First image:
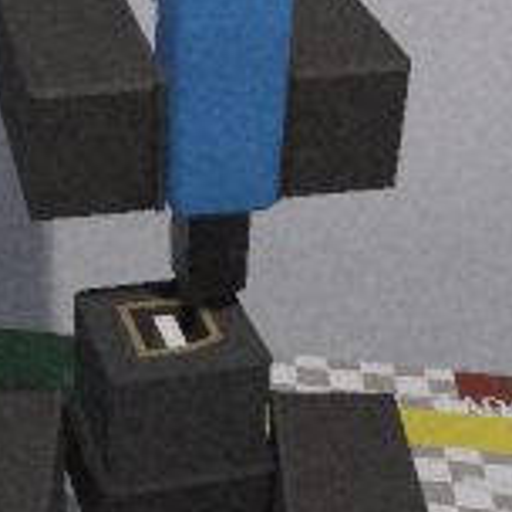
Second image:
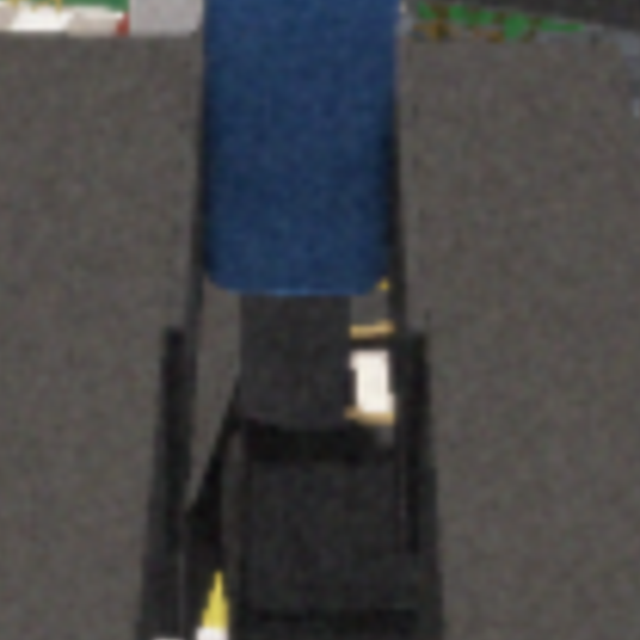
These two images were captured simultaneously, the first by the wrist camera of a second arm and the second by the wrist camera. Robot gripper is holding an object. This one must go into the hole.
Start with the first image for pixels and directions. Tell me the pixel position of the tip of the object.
(208, 280)
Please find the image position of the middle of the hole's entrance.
(170, 325)
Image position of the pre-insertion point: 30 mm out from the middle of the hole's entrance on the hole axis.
(180, 74)
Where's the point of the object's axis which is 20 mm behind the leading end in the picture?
(216, 122)
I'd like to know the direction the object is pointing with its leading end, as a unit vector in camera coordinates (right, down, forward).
[-0.02, 0.85, 0.53]
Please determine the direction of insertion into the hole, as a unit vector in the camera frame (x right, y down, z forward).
[-0.02, 0.86, 0.50]
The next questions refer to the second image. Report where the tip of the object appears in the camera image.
(293, 392)
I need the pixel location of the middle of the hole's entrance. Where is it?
(372, 372)
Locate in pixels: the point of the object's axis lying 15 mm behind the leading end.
(297, 205)
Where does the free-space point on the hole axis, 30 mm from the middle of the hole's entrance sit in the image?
(380, 3)
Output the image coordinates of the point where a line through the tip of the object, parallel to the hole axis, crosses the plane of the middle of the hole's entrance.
(293, 418)
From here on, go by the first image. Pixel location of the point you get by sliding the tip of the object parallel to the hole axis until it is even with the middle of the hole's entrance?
(207, 296)
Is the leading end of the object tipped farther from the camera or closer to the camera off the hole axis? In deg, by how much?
2° farther
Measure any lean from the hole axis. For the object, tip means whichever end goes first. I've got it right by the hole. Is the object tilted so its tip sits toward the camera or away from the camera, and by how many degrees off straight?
Tip away from the camera, 2°
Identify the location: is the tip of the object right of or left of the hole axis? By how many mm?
4.0 mm right
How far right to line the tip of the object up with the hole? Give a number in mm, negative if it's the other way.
-4.0
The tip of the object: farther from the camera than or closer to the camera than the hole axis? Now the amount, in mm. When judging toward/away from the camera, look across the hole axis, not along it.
6.3 mm farther
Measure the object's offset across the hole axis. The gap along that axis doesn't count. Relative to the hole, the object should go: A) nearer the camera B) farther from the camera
A
